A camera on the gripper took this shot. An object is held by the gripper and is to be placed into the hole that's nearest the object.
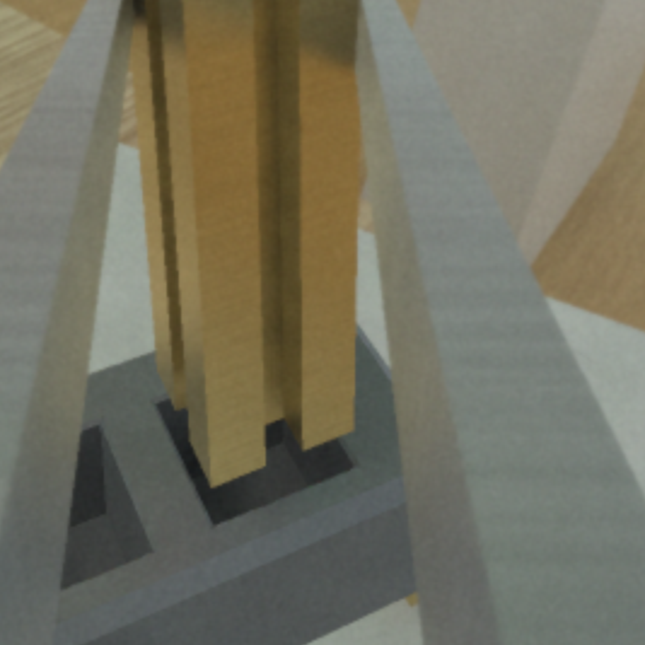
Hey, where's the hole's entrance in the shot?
(252,431)
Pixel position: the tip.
(252,399)
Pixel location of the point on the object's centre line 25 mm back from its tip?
(247,257)
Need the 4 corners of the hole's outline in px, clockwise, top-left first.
(155,400), (285,352), (355,464), (213,523)
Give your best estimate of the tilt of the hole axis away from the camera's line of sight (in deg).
39
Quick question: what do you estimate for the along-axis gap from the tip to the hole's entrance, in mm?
13
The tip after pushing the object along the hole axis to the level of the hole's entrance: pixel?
(251,463)
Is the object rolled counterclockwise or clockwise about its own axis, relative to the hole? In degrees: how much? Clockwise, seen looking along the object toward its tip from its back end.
1° clockwise
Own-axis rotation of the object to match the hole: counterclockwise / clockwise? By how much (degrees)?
1° counterclockwise
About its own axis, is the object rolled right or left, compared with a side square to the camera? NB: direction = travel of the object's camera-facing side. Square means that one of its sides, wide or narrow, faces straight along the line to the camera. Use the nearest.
Right
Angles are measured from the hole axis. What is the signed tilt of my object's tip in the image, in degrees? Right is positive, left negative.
2°
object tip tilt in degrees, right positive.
2
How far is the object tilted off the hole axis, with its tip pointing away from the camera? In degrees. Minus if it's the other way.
0
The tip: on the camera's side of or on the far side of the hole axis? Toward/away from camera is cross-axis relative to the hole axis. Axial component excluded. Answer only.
Camera's side
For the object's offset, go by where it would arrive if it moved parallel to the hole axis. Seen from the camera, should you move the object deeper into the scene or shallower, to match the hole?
Deeper
